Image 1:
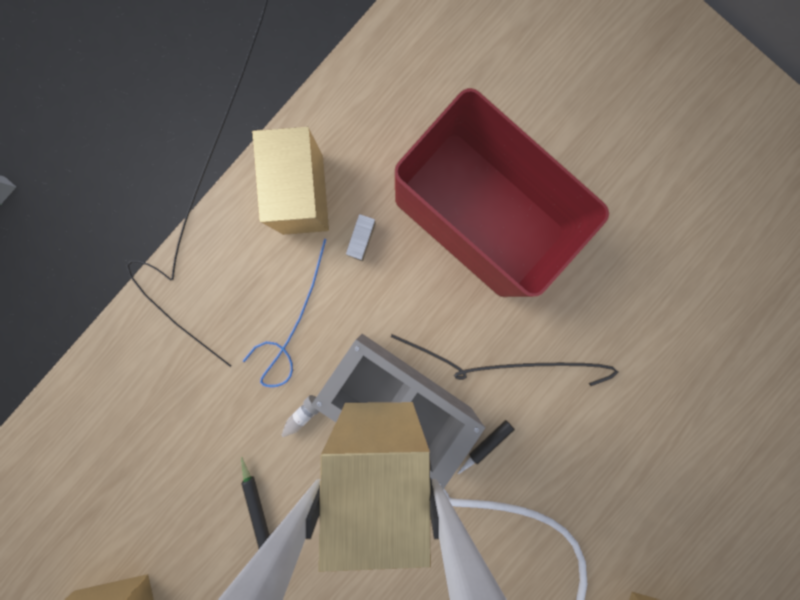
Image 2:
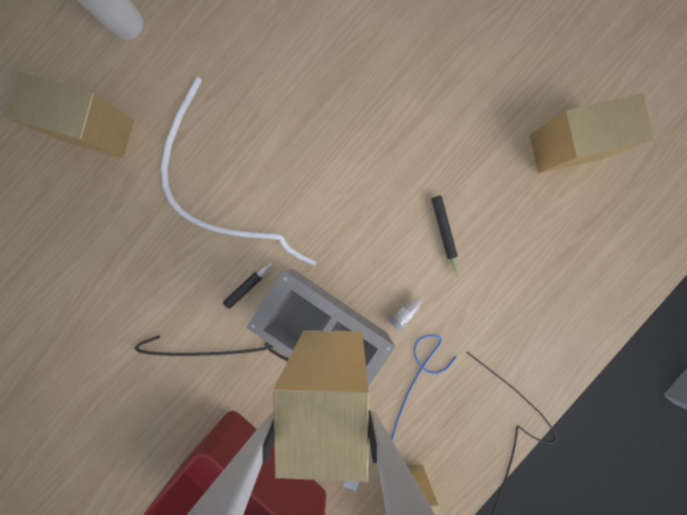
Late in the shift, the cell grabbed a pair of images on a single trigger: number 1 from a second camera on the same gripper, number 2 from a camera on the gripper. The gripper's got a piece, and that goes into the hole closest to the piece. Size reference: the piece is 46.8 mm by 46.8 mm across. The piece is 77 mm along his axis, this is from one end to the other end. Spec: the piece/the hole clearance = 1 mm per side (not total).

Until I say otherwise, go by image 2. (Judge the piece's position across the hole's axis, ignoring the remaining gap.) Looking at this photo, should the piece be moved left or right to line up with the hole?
It should be moved right.
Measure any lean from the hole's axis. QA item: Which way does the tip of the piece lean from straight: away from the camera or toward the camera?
The tip leans 4.6° toward the camera.
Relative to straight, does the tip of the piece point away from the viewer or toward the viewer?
toward
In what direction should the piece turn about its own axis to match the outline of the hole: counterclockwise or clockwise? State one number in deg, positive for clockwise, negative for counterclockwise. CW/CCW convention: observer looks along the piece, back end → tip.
+34.2
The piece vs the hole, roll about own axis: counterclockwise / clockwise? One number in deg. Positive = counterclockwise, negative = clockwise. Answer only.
+34.2
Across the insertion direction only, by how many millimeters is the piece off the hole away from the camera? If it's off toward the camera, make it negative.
-14.3 mm
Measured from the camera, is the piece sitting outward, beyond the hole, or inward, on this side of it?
Inward
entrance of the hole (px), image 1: (370, 395)
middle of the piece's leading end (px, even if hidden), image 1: (378, 436)
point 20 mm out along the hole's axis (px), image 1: (368, 404)
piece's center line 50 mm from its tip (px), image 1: (377, 476)
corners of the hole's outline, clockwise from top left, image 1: (363, 355), (411, 387), (378, 435), (330, 403)
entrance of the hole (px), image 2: (344, 355)
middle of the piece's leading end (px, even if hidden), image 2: (332, 358)
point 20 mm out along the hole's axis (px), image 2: (344, 364)
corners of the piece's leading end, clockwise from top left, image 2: (304, 330), (361, 331), (361, 386), (305, 385)
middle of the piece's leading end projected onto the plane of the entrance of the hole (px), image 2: (334, 340)
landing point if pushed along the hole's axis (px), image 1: (382, 412)
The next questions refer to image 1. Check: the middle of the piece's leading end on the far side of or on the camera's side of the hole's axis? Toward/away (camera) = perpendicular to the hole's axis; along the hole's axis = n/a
far side
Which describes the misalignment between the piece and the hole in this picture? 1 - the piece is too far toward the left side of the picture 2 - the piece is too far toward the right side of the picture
2
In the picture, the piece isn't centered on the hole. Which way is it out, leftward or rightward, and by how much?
Rightward, 12.1 mm
